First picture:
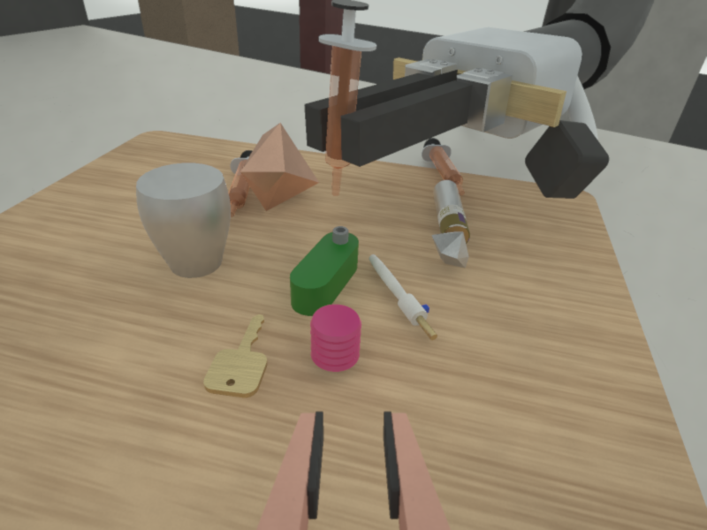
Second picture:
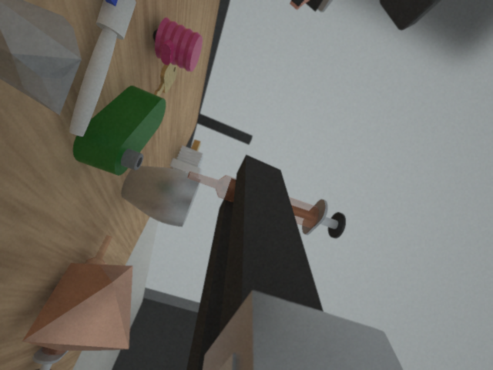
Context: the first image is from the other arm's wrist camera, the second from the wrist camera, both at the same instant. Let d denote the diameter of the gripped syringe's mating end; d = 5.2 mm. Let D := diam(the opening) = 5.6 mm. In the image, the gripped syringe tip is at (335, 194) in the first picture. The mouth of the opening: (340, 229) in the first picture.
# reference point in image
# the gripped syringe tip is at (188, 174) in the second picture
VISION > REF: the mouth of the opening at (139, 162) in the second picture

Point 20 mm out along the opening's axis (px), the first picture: (341, 199)
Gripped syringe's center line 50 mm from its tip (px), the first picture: (342, 102)
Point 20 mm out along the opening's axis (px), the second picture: (177, 176)
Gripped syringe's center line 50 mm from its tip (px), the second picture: (272, 203)
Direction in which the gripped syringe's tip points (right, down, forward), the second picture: [-0.94, -0.33, -0.12]
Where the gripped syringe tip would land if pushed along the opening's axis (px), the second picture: (143, 157)
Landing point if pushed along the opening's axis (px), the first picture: (334, 233)
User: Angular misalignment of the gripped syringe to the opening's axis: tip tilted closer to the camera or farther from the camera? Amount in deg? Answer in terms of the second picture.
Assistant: Farther, 3 degrees
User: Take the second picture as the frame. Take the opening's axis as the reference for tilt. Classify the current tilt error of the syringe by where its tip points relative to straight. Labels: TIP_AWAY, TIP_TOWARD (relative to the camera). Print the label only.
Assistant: TIP_AWAY
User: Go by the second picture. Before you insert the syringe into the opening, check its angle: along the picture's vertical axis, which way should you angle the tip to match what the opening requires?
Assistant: Up
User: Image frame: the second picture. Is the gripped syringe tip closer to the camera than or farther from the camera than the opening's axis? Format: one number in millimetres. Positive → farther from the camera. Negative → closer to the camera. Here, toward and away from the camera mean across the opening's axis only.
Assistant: 4.2
